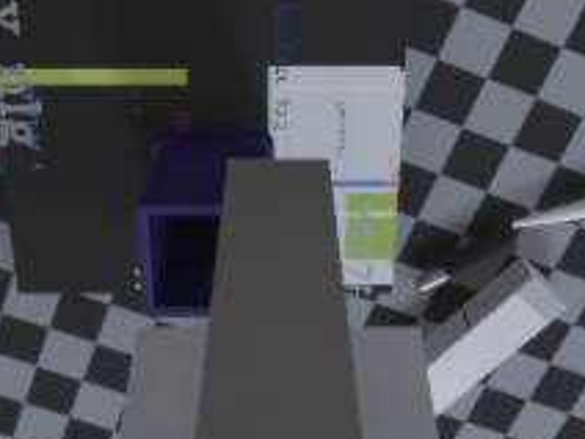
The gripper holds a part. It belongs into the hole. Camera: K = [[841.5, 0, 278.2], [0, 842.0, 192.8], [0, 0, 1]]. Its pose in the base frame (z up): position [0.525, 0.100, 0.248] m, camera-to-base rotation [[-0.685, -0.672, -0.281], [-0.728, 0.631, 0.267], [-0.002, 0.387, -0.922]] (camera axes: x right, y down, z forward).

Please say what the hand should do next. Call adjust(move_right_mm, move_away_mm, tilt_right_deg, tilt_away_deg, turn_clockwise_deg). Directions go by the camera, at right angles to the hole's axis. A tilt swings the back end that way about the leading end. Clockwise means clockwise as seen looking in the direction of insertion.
adjust(-16.4, 22.3, -1, -6, 0)
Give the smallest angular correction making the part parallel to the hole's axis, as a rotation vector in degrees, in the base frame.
[4, 4, 0]
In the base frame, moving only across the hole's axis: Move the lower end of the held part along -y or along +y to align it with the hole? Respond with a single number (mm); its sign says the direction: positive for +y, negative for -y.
+27.6
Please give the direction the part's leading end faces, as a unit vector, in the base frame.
[0.08, -0.07, -0.99]
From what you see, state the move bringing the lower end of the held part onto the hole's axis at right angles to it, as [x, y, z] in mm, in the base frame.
[-1.8, 27.6, 0.0]
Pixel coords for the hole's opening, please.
(201, 263)
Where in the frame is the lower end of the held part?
(278, 202)
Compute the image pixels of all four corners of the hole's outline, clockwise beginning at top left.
(147, 216), (252, 216), (253, 308), (153, 308)
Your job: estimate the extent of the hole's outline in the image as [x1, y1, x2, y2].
[147, 216, 253, 308]
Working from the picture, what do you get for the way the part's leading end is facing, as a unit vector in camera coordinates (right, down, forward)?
[0.00, -0.48, 0.88]
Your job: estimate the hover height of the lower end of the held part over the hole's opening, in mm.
9.3 mm
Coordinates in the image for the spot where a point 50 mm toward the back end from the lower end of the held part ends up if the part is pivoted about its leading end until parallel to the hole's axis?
(278, 319)
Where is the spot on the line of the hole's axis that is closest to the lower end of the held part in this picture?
(198, 281)
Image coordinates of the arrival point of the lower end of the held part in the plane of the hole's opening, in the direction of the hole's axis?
(278, 186)
